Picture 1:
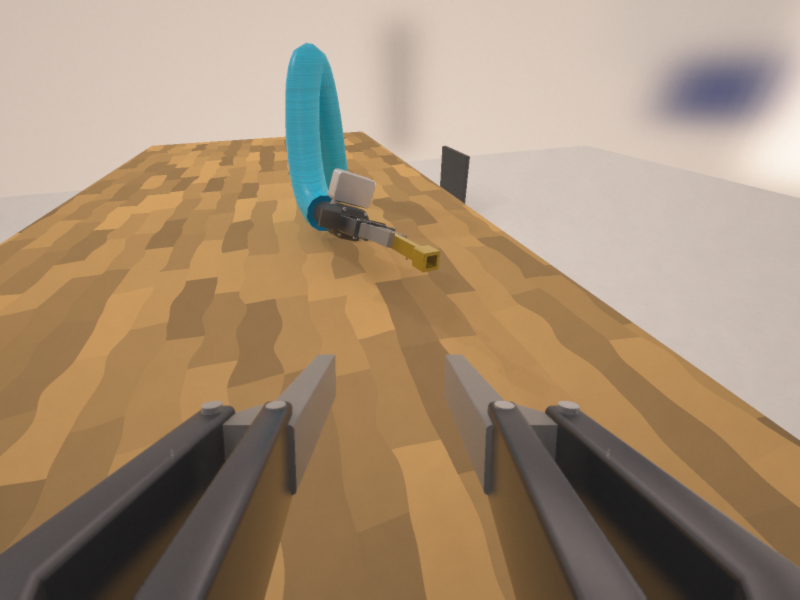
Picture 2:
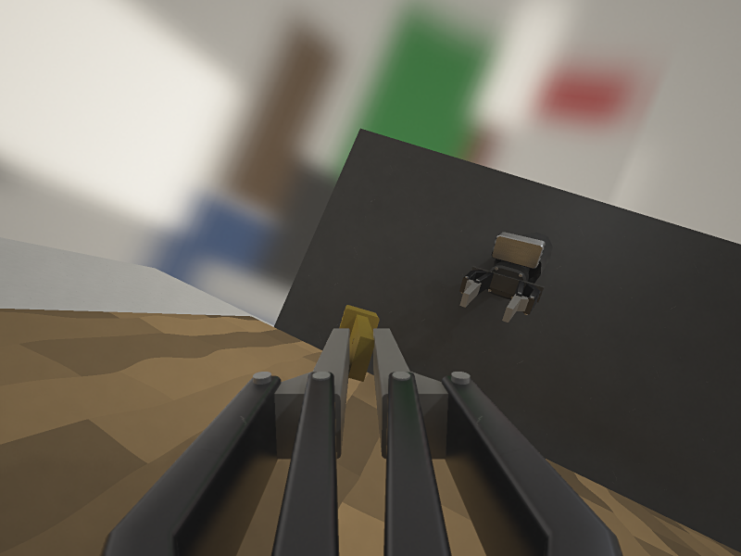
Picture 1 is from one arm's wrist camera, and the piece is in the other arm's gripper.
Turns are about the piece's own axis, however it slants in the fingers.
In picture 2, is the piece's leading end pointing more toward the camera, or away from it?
away
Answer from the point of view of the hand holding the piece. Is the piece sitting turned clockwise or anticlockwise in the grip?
clockwise
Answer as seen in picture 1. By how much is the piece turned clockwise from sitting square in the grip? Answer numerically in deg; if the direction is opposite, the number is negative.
-17
